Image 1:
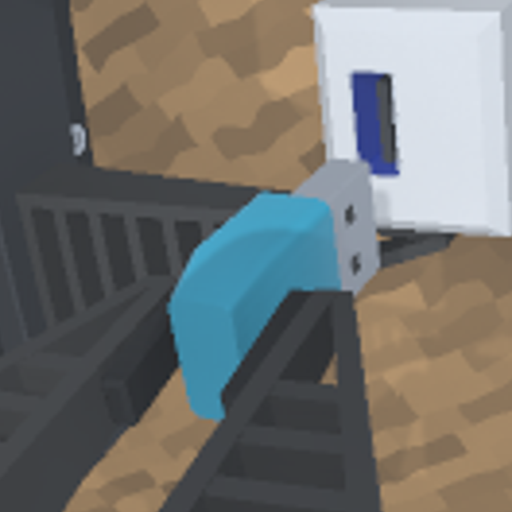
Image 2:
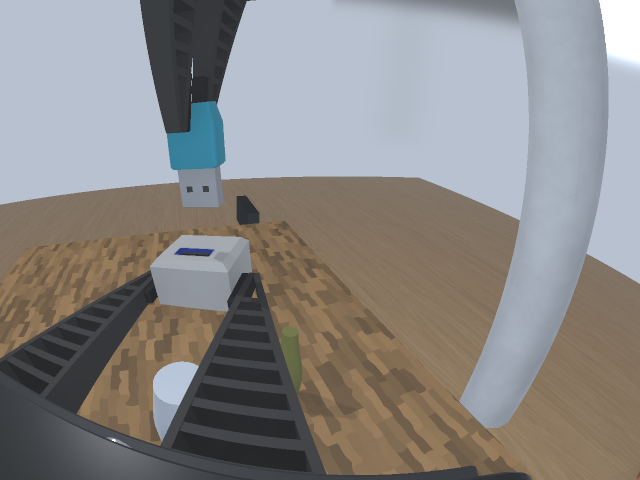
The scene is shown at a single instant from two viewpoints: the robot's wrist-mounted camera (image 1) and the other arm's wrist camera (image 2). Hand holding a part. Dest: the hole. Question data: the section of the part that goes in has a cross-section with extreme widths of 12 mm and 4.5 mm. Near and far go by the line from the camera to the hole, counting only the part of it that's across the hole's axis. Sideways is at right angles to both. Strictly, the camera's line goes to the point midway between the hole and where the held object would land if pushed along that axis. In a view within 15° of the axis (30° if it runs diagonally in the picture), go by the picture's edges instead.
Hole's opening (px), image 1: (374, 124)
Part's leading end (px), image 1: (355, 213)
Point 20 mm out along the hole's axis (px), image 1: (302, 197)
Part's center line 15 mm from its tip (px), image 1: (289, 280)
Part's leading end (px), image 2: (203, 204)
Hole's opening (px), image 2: (194, 252)
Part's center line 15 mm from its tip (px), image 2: (197, 155)
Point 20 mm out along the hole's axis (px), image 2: (184, 189)
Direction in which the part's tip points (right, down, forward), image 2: [-0.02, 0.89, 0.46]
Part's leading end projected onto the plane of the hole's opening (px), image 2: (209, 248)
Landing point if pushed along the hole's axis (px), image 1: (402, 159)
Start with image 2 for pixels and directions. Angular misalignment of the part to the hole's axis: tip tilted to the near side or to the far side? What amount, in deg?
Far side, 3 deg
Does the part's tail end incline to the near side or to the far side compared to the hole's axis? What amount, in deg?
Near side, 3 deg
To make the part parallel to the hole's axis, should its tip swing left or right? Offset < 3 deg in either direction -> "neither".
neither
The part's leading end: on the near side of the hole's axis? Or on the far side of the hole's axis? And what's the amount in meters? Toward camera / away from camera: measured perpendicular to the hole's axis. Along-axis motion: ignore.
Far side, 0.0008 m
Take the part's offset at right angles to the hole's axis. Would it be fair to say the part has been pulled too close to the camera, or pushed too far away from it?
pushed
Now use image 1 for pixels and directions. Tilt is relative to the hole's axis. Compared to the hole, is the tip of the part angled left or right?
Right.
